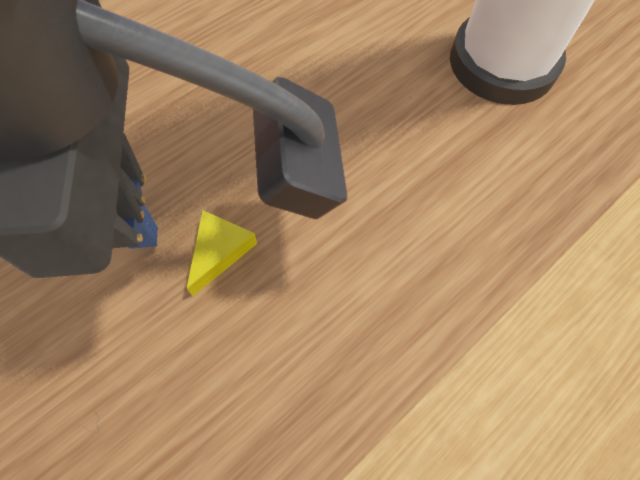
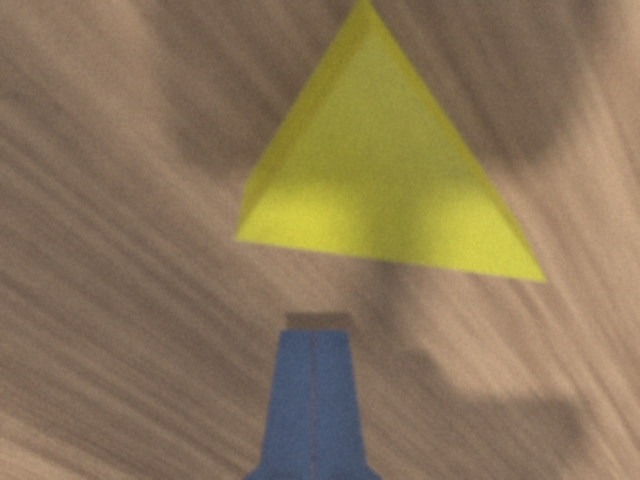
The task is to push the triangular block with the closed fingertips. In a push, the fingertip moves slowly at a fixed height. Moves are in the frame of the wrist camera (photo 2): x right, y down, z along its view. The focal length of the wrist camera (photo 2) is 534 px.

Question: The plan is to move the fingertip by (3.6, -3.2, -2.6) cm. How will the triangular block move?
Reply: It slides, and turns counterclockwise by about 35° (seen from above).

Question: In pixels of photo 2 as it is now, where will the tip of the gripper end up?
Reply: (517, 207)

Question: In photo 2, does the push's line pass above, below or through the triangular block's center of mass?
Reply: Below it
